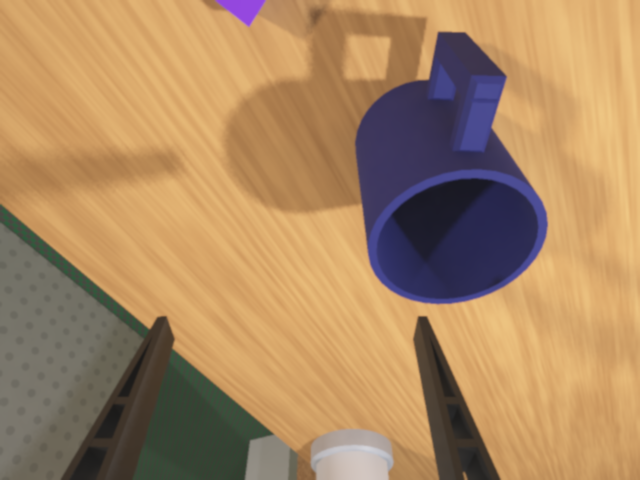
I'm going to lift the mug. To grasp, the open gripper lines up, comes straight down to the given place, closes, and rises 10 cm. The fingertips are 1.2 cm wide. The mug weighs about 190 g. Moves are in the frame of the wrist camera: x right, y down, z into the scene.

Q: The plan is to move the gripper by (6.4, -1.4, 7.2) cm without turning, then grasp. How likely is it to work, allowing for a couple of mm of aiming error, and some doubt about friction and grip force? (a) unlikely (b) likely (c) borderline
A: a

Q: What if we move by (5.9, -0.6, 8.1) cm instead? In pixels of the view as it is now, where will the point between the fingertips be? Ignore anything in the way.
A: (416, 285)

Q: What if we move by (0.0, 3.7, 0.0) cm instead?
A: (292, 440)

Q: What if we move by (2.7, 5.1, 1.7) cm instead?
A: (368, 456)

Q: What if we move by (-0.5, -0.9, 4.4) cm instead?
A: (287, 287)
